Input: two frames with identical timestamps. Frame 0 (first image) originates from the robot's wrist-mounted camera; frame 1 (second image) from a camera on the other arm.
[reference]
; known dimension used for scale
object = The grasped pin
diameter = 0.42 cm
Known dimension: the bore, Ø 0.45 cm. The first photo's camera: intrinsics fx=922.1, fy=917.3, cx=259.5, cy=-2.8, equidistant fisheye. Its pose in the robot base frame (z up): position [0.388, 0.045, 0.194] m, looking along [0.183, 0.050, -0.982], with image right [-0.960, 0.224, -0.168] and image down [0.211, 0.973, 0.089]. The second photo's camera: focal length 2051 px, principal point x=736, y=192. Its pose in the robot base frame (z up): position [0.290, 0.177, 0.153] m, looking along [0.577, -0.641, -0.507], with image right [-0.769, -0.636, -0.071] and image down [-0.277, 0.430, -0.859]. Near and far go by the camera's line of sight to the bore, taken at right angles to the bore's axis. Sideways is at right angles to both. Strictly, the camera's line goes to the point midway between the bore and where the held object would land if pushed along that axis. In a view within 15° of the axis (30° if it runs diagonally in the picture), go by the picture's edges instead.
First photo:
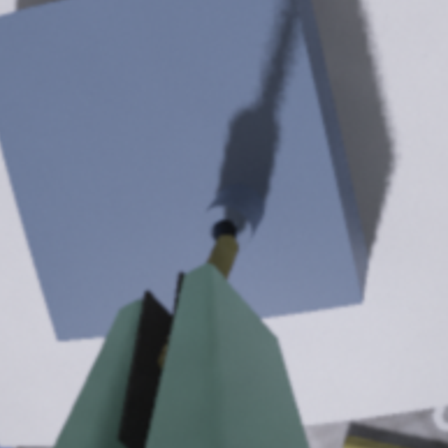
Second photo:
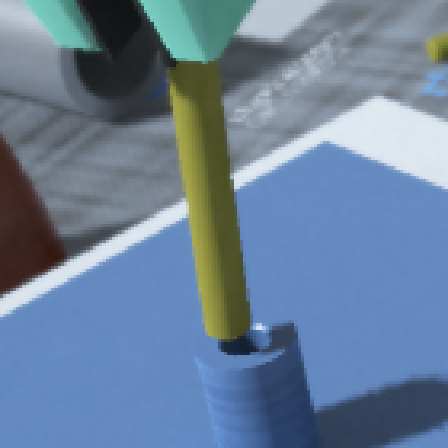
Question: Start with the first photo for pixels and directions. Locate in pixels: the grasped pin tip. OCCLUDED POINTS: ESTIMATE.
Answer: x=227, y=246
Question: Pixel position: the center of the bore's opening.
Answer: x=224, y=231
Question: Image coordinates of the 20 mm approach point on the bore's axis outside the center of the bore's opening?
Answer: x=197, y=275
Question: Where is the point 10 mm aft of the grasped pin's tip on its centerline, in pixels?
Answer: x=219, y=264
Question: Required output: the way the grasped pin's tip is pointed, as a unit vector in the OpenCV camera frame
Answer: [0.09, -0.04, 1.00]
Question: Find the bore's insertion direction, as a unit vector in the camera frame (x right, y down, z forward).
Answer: [0.17, -0.09, 0.98]
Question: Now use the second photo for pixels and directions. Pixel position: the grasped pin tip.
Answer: x=228, y=330
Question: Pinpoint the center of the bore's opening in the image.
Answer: x=245, y=340
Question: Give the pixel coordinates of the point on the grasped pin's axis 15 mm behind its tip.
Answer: x=209, y=190
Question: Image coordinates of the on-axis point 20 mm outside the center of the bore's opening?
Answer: x=202, y=152
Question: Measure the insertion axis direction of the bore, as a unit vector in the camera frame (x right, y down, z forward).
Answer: [0.07, 0.86, 0.51]
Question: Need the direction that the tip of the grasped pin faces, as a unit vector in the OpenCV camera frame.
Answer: [-0.02, 0.85, 0.53]
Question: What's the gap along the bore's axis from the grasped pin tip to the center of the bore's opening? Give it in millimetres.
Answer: 2 mm
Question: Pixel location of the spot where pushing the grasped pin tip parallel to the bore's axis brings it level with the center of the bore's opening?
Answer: x=234, y=351
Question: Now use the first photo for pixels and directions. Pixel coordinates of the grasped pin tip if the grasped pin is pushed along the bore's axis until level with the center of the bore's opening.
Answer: x=230, y=241
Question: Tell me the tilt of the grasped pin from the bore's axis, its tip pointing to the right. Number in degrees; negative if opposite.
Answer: -2.3
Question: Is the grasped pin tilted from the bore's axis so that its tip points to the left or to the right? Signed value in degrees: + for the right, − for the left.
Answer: -2.3
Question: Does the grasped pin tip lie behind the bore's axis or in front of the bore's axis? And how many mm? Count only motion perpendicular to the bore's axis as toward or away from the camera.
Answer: 1 mm behind
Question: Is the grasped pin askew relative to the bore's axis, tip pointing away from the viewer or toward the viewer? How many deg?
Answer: 4.8° away
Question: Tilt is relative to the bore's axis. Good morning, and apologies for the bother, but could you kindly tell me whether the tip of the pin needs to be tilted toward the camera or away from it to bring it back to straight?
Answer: Toward
